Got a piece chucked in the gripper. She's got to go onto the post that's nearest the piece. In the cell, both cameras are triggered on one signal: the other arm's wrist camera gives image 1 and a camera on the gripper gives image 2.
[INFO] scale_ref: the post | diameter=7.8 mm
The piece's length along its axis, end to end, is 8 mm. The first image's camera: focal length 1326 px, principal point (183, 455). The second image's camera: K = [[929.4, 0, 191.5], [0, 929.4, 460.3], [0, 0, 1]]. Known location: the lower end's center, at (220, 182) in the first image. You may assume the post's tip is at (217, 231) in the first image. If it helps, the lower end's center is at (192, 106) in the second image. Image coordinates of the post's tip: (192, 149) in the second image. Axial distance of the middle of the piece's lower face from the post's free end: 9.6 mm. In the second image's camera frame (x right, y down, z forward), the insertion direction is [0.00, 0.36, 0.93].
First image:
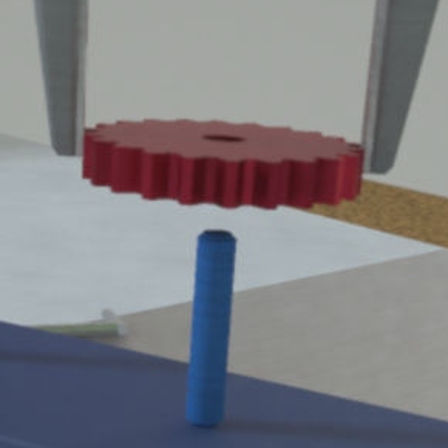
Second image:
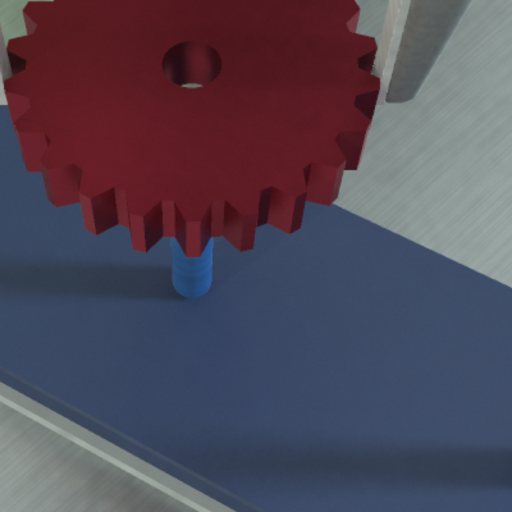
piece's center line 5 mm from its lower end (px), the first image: (222, 155)
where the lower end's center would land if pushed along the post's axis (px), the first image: (217, 231)
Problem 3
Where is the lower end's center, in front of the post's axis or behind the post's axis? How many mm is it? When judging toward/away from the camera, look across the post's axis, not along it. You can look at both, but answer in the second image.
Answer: 0.0 mm
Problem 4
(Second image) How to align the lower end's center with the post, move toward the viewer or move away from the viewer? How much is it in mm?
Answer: 0.0 mm
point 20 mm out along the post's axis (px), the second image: (192, 52)
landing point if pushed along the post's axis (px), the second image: (192, 149)
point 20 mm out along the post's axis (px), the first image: (224, 126)
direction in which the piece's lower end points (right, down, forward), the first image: [-0.06, 0.93, 0.36]
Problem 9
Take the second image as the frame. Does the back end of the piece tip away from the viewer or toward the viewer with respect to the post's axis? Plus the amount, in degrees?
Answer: 0°
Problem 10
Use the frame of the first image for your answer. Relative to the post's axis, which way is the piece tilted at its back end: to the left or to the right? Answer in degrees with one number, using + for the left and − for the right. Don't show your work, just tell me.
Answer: 0
